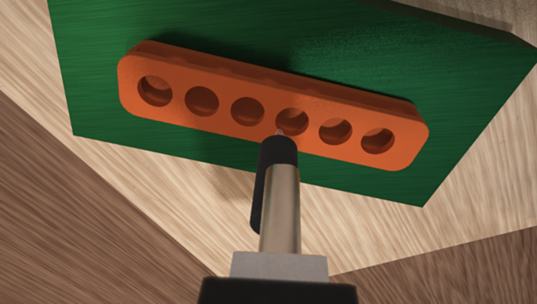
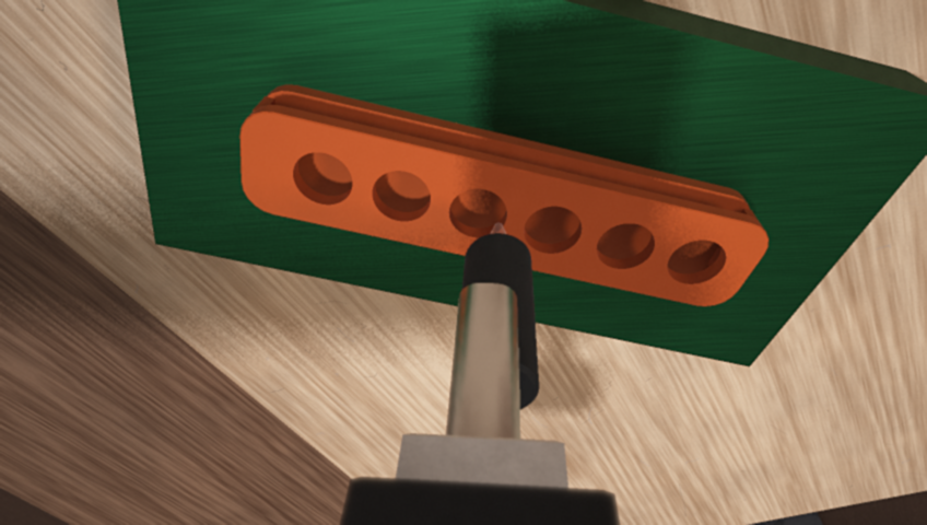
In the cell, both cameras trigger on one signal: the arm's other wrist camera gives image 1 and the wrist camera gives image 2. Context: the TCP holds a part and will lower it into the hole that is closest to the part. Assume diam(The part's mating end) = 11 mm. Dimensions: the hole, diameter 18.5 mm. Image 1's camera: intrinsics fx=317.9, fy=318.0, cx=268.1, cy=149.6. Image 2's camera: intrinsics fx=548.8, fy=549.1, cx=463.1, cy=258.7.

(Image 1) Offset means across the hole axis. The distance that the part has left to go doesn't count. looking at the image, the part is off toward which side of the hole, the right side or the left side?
the left side
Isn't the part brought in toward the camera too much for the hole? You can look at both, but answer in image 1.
No
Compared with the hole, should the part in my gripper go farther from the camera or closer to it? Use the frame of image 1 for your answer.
It should go closer to the camera.
